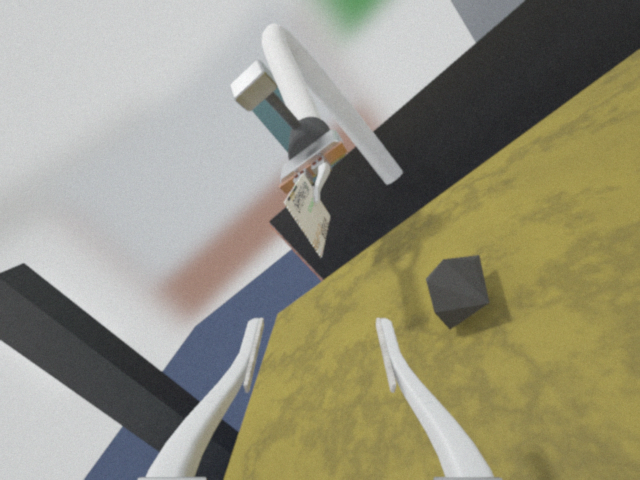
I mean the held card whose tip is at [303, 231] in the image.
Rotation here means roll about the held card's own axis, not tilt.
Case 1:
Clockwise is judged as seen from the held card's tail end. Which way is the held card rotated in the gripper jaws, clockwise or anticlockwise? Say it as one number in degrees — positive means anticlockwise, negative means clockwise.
4.4
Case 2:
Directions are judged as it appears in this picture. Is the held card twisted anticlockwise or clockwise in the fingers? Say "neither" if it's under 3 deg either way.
clockwise
